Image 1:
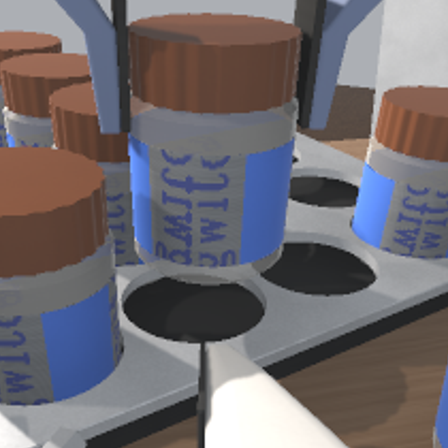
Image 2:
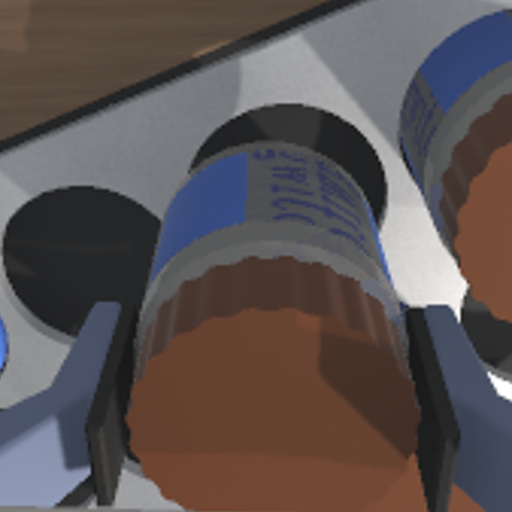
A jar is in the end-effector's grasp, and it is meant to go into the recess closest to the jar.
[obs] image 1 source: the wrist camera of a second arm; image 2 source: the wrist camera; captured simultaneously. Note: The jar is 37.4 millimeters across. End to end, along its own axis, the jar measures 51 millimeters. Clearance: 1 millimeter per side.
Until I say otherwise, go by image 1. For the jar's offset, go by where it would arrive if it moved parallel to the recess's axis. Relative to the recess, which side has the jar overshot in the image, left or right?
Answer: Right
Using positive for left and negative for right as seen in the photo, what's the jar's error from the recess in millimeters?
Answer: -3.3 mm
